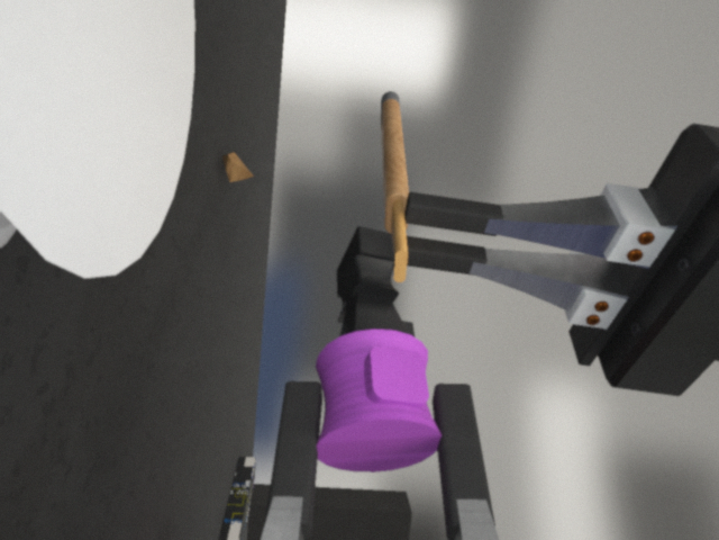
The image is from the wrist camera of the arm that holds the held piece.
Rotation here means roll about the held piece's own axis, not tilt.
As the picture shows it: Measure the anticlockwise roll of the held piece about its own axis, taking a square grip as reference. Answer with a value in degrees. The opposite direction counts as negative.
-19
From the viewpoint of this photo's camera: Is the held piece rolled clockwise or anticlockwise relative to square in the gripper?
Clockwise
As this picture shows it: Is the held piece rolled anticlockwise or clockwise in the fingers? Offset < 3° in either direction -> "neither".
Clockwise
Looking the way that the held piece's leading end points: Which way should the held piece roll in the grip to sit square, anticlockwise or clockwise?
Anticlockwise
